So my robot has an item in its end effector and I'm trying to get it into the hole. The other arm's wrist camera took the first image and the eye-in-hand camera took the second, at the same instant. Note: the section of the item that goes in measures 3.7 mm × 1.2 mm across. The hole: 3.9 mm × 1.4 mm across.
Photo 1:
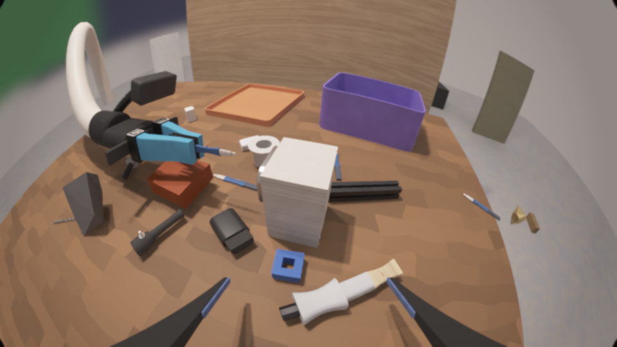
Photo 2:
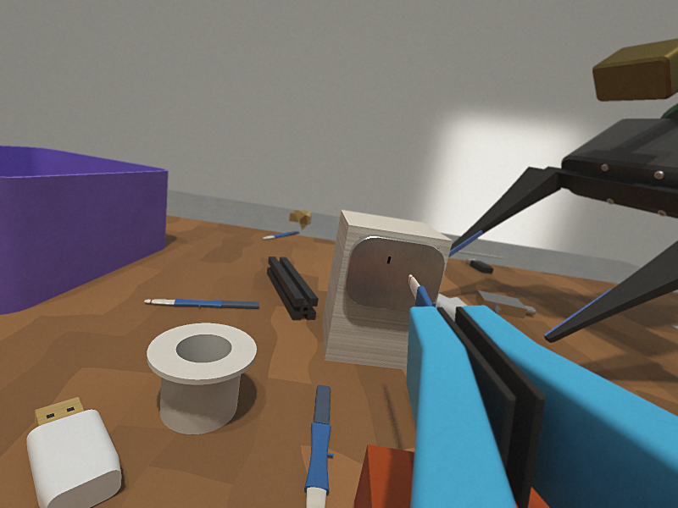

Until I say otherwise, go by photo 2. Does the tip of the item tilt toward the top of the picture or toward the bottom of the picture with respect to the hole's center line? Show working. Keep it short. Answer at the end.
Tip at [409, 277]
20 mm back along its center line: [422, 301]
If it were straight, that would be at [425, 298]
The difference has a component of 2.9 px toward the bottom of the picture
At about 2.81 px/mm, that's 2.9 / 2.81 = 1.0 mm
Its back end leans asin(1.0 / 20) = 3° that way, so its tip points toward the top of the picture
Answer: up

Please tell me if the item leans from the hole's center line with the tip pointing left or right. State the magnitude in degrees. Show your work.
Tip at [409, 277]
20 mm back along its center line: [422, 301]
If it were straight, that would be at [425, 298]
The difference has a component of 2.4 px left
At about 2.99 px/mm, that's 2.4 / 2.99 = 0.8 mm
Its back end leans asin(0.8 / 20) = 2° that way, so its tip points right
Answer: right, 2°

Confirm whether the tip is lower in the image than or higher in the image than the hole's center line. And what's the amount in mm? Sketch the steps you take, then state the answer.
Tip at [409, 277], hole at [388, 260]
Gap along the axis ≈ 31.0 mm
Pushed straight in, it lands at [391, 255]
Its miss has a component of 5.1 px toward the top of the picture
Scale that way ≈ 2.04 px/mm
Offset = 5.1 / 2.04 = 2.5 mm
Answer: higher, 2.5 mm
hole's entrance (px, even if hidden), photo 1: [269, 163]
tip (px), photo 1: [235, 154]
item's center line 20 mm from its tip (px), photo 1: [216, 151]
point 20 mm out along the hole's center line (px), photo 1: [247, 158]
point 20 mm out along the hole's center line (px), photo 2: [398, 274]
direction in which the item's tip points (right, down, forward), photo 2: [-0.01, -0.32, 0.95]
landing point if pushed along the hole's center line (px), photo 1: [269, 161]
